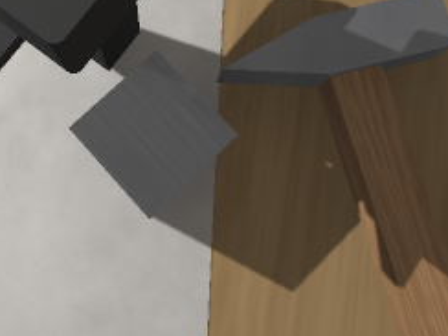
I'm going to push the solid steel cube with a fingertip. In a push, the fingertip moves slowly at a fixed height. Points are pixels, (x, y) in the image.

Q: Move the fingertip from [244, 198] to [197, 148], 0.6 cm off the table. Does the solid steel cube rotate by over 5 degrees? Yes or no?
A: Yes
